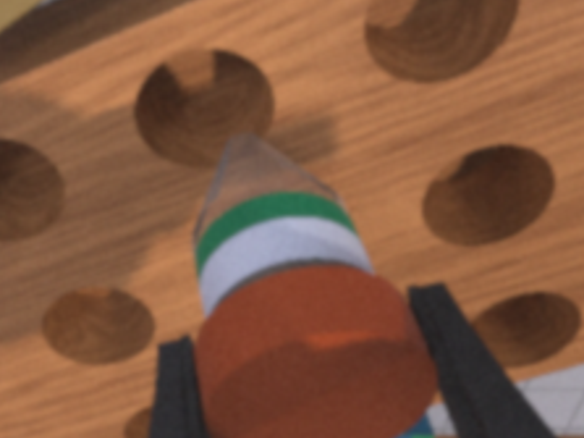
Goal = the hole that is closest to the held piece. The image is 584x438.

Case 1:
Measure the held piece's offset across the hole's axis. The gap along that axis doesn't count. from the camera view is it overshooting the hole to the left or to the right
to the right
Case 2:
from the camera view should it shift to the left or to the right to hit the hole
to the left
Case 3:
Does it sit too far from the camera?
Yes.
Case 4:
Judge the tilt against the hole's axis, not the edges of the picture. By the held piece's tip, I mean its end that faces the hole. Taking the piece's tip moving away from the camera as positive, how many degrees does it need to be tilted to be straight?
5°
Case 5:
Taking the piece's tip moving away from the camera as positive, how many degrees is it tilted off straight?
-5°
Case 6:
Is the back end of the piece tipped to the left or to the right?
right
